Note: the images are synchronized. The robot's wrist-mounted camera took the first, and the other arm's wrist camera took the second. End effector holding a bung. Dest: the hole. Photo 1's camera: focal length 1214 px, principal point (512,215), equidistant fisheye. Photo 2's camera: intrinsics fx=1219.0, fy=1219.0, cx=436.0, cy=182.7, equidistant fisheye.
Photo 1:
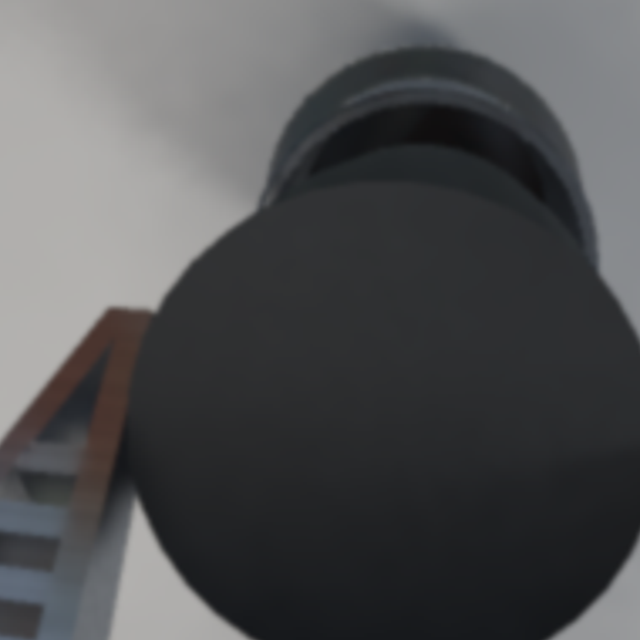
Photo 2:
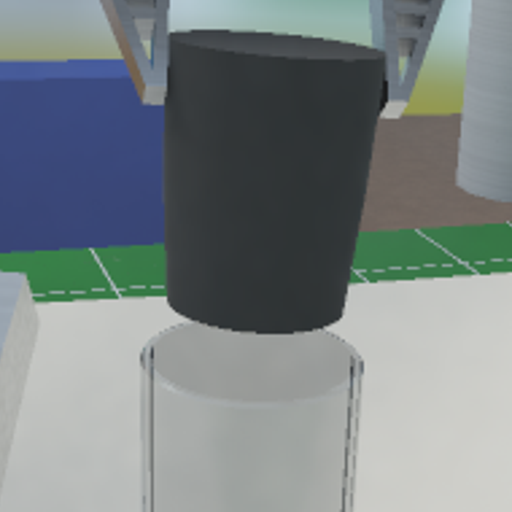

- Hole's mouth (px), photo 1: (423,265)
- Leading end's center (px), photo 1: (419,293)
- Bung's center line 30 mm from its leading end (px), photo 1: (395,423)
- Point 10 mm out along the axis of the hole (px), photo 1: (423,287)
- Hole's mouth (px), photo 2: (252,356)
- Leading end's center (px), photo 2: (255,303)
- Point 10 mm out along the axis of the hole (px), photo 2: (255,286)
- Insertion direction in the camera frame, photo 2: [-0.09, 0.96, 0.26]
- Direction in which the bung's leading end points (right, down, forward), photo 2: [-0.11, 0.97, 0.20]
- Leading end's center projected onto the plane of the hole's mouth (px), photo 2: (253,353)
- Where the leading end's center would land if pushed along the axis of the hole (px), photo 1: (419,276)
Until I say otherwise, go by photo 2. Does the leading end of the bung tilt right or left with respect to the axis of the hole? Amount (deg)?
Left, 2°
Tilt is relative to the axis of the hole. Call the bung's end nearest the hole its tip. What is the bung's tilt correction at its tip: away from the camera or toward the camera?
The tip needs 3° away from the camera.
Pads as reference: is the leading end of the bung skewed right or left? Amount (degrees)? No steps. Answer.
0°
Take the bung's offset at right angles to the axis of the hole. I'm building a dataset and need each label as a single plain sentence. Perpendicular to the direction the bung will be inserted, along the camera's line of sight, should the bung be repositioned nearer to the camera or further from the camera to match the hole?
It should be repositioned nearer to the camera.
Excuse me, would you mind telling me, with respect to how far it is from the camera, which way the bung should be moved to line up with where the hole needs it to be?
Nearer the camera
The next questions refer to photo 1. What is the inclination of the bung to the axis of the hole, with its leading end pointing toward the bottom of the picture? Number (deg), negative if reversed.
-3
